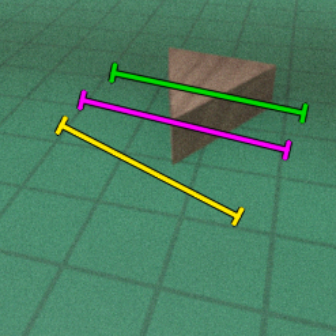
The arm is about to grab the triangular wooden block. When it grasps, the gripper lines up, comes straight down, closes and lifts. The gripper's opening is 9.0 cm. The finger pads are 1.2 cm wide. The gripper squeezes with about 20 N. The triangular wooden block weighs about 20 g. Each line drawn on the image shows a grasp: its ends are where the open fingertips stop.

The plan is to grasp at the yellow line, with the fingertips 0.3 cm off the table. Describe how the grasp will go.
The fingers miss it, and close on air.
